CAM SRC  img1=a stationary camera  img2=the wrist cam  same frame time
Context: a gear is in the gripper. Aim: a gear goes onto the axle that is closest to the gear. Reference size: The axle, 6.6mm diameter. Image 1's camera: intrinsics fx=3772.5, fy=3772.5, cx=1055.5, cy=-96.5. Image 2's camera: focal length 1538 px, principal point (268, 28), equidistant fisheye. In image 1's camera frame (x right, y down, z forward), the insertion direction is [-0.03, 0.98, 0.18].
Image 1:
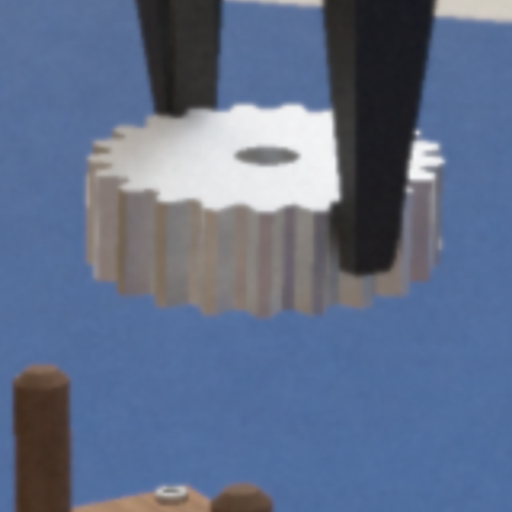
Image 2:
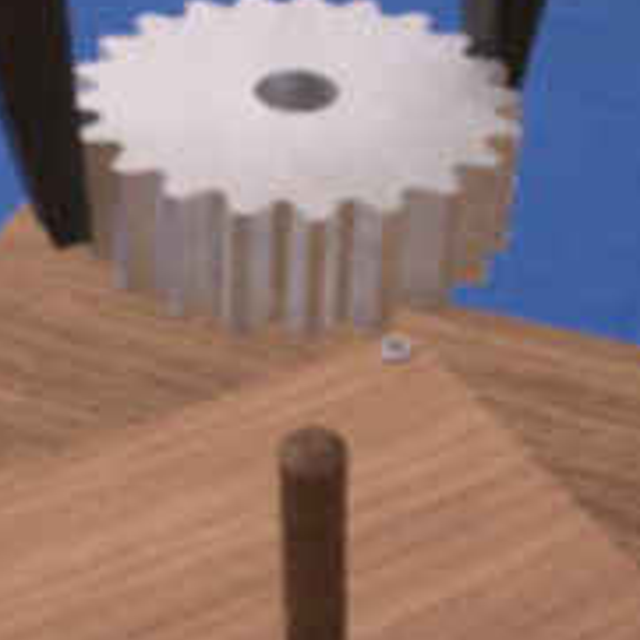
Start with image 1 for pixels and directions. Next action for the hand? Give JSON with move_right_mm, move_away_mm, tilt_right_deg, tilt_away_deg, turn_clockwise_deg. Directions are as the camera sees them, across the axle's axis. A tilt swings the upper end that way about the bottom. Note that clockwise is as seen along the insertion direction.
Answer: {"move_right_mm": -2.6, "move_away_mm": -1.3, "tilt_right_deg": -1, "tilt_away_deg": 3, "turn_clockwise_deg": 0}
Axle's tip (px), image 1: (241, 489)
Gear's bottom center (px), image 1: (264, 258)
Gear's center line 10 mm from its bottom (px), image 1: (267, 168)
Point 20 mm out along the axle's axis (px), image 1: (240, 309)
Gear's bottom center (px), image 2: (291, 206)
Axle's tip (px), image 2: (312, 439)
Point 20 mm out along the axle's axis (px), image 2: (309, 272)
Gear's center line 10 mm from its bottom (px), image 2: (296, 105)
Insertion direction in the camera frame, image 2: [0.03, 0.88, 0.48]
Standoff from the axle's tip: 25.2 mm
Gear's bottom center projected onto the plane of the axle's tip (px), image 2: (297, 421)
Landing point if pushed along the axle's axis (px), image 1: (265, 484)
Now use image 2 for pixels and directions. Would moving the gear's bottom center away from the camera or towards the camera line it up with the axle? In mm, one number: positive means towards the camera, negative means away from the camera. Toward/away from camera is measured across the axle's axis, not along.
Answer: +2.6
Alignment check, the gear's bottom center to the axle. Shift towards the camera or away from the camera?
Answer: Towards
